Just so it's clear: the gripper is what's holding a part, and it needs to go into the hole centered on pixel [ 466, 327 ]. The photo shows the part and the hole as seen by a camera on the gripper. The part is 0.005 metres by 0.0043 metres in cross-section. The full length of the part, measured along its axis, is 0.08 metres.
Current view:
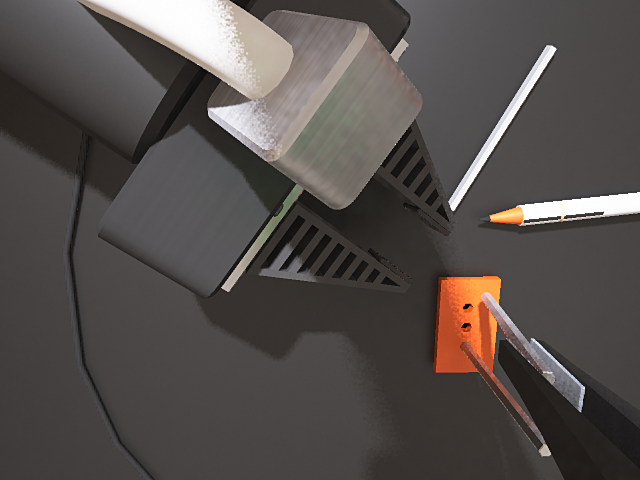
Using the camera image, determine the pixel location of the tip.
(486, 297)
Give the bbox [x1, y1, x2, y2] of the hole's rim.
[461, 322, 471, 331]
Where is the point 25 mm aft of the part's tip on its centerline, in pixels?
(499, 314)
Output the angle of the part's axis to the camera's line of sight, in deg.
19°
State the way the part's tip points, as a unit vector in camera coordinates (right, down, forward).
[0.16, -0.15, 0.97]
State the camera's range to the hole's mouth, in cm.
22.5 cm
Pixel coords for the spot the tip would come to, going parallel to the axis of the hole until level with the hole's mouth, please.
(478, 290)
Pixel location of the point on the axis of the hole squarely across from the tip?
(473, 335)
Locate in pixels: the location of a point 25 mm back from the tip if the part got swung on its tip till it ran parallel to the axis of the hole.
(511, 318)
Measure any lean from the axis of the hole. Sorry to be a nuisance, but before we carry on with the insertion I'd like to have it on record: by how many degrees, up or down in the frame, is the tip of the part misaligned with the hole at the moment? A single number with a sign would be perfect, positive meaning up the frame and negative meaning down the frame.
-3°
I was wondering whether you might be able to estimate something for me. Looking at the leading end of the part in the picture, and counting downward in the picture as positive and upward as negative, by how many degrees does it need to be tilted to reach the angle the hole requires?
-3°
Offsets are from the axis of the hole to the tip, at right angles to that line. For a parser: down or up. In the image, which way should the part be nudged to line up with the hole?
down
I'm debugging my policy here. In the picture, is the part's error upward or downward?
Upward
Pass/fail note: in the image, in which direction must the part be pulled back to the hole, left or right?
Left
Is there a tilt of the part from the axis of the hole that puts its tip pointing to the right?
yes
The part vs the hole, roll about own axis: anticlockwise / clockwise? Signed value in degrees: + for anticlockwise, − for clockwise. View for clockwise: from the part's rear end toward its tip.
0
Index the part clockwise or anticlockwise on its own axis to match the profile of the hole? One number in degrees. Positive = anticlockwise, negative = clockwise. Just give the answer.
0
